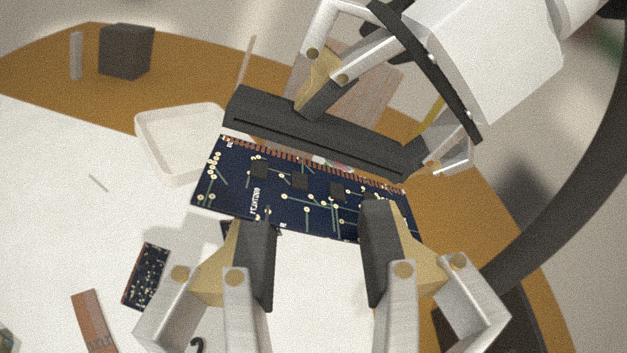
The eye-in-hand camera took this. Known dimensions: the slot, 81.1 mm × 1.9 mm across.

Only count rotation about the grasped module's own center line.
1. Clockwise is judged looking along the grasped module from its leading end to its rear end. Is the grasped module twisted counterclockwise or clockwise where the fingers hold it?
Counterclockwise
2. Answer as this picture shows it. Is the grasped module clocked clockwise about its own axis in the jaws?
Yes
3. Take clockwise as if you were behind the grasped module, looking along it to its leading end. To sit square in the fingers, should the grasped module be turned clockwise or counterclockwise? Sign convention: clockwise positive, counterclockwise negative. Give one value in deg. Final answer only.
-25
